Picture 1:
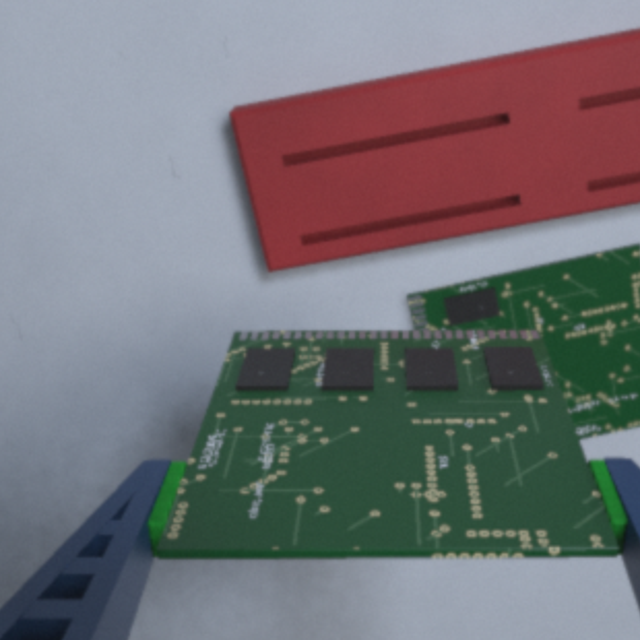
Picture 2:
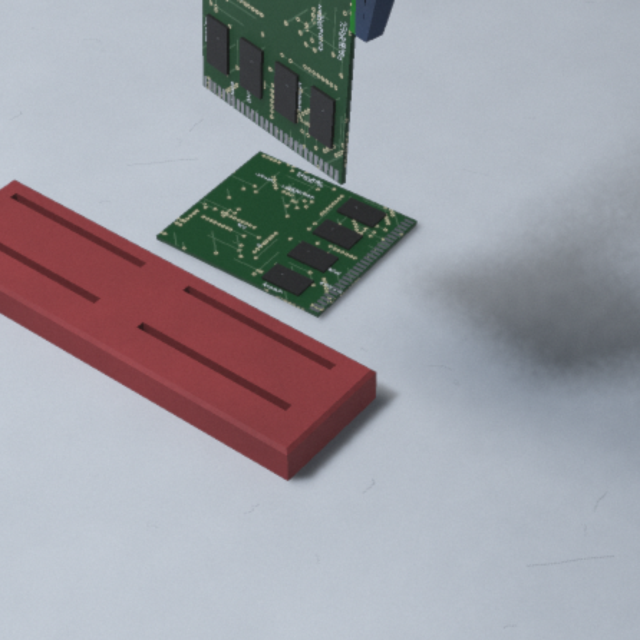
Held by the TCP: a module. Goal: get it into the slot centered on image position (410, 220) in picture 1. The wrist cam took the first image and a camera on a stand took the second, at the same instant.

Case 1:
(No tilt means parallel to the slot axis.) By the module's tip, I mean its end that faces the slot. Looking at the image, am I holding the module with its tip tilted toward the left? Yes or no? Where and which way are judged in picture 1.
No
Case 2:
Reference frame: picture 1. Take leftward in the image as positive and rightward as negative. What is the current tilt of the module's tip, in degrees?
-2°
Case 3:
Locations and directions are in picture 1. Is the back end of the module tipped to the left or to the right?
left
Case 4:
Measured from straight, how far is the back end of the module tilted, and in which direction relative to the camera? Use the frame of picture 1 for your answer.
2°, away from the camera
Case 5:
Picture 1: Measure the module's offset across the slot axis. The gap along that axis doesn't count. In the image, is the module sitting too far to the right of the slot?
No
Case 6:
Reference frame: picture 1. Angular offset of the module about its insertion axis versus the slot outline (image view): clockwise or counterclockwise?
clockwise
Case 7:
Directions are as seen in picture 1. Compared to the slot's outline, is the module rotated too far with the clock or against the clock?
with
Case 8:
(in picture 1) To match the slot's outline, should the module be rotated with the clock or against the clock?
against
